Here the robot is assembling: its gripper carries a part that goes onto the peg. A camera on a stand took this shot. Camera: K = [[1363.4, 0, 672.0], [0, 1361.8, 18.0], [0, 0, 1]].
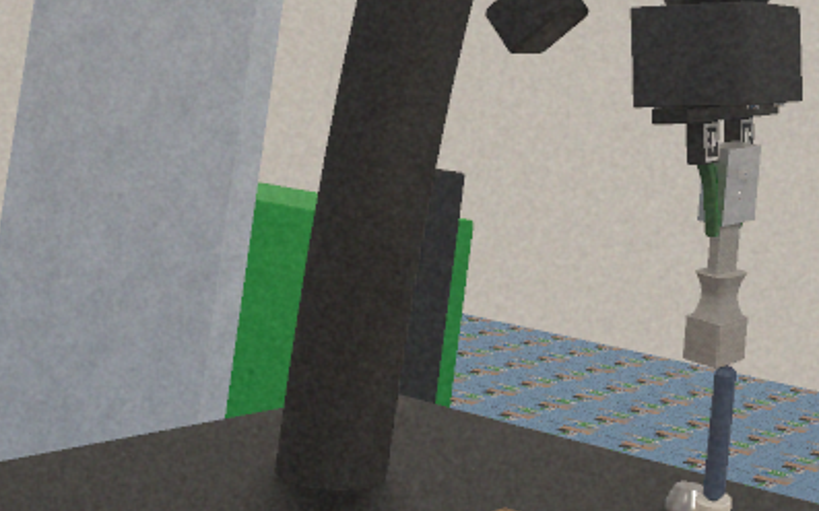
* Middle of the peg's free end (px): (726, 367)
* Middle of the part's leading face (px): (713, 358)
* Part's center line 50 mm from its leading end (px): (724, 240)
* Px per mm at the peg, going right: 2.4
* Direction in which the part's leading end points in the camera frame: [-0.09, 0.99, 0.06]
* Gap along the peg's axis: 3 mm
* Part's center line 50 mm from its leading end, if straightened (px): (725, 239)
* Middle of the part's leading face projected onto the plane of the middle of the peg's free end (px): (712, 364)
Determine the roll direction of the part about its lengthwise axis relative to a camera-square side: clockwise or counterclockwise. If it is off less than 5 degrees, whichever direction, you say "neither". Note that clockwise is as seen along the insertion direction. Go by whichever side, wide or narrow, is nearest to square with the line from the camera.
Clockwise
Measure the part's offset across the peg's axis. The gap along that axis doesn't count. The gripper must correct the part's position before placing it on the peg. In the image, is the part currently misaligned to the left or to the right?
To the left
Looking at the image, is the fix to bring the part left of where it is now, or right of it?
The fix is to bring it right.
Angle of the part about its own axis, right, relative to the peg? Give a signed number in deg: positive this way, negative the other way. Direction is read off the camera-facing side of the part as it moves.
-23
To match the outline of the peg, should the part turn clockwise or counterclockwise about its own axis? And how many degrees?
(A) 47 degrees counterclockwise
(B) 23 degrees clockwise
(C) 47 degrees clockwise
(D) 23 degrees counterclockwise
D
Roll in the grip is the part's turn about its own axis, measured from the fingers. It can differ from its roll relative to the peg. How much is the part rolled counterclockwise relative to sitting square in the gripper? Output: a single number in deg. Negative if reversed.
-14
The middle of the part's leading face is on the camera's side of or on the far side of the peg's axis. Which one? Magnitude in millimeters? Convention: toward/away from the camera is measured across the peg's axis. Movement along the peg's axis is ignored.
Unclear from this view: somewhere between 9 mm to the camera's side and 4 mm to the far side. I'd look again from closer, or from another side.
